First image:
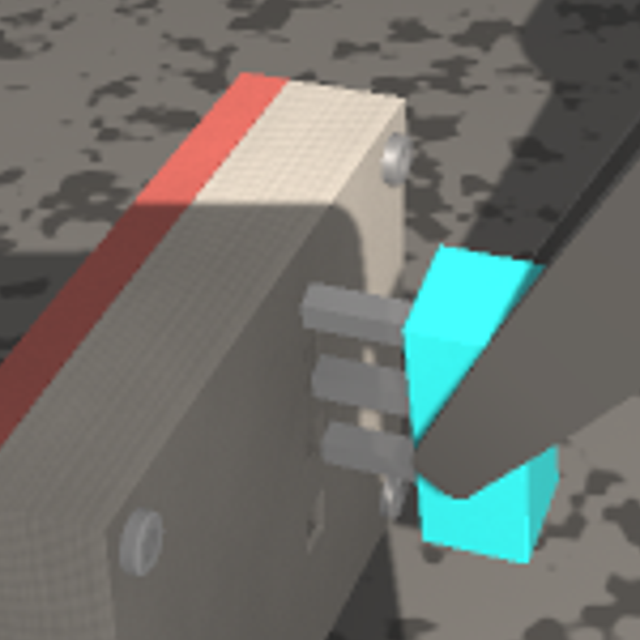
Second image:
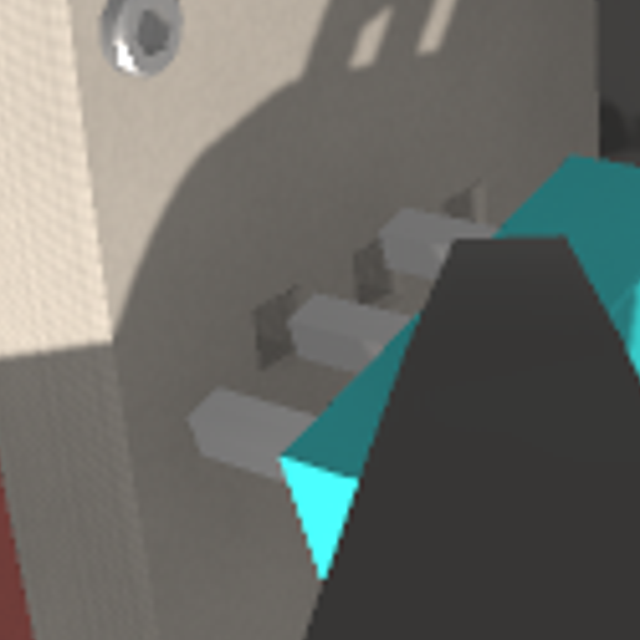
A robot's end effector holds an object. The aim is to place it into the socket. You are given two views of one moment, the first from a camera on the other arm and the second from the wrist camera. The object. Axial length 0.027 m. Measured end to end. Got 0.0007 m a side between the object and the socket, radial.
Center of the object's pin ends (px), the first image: (317, 375)
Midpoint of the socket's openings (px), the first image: (314, 442)
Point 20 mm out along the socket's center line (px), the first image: (477, 477)
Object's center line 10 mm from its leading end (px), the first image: (400, 392)
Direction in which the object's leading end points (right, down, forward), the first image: [-0.94, -0.25, 0.25]
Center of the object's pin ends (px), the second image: (307, 325)
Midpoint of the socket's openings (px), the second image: (379, 276)
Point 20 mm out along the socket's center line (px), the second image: (594, 326)
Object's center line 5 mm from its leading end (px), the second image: (359, 338)
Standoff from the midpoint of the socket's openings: 0.6 mm
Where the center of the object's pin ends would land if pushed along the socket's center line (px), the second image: (301, 323)
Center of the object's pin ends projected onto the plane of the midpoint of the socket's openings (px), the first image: (313, 374)
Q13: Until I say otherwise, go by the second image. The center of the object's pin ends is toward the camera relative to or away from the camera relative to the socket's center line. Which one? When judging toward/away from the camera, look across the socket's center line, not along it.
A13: Toward
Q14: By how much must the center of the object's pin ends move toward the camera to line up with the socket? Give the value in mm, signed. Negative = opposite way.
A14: -8.5
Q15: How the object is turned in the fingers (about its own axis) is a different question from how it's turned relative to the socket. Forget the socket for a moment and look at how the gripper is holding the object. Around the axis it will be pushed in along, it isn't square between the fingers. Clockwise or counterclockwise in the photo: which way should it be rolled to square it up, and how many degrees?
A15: clockwise, 14 degrees
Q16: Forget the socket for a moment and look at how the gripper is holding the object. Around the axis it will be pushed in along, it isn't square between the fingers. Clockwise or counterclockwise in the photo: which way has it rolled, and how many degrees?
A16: counterclockwise, 14 degrees
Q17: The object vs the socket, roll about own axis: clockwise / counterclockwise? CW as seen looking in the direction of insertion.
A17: Counterclockwise
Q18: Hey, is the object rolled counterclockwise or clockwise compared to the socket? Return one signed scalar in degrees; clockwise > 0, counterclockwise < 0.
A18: -14
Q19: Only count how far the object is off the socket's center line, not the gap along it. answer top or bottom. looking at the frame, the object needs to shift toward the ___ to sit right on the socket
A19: top
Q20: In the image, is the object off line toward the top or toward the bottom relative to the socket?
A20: Toward the bottom
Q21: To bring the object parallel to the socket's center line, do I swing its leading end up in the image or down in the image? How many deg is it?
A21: 0°
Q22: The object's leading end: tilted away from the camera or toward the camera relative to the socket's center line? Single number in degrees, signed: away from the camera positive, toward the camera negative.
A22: 0
